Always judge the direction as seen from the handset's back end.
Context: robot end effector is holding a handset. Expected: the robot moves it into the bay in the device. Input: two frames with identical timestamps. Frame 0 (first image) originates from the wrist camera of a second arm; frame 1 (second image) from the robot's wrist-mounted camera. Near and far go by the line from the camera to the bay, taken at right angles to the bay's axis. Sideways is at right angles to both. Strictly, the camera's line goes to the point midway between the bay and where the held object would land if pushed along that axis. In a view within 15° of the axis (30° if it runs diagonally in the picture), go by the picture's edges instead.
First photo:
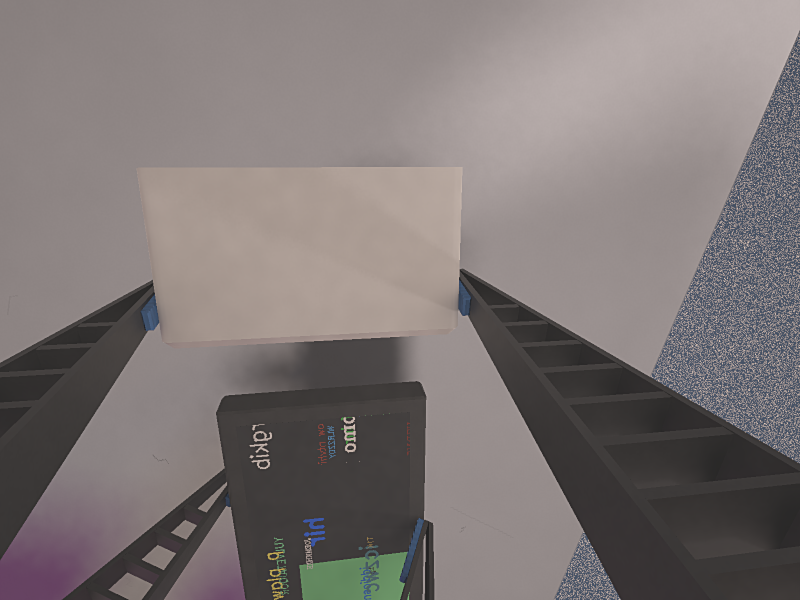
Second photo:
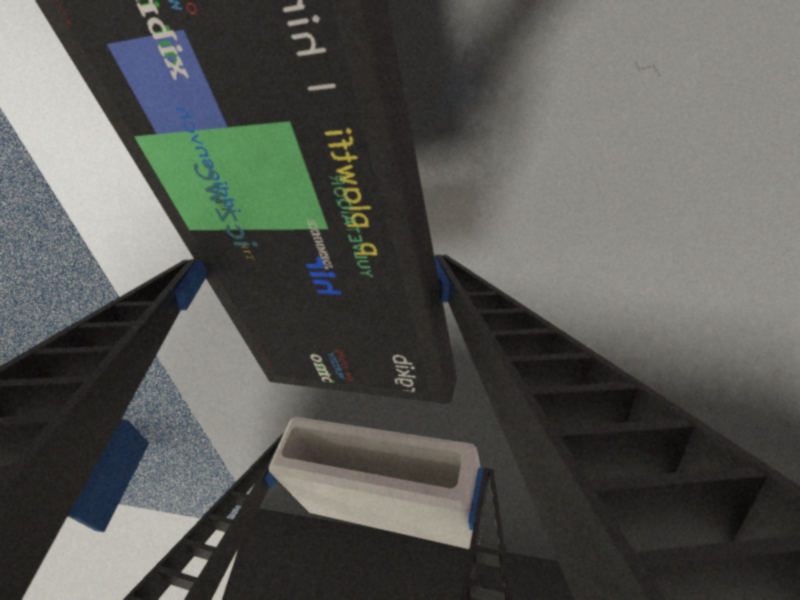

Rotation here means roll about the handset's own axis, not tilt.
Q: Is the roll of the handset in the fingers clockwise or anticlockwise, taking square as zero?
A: clockwise
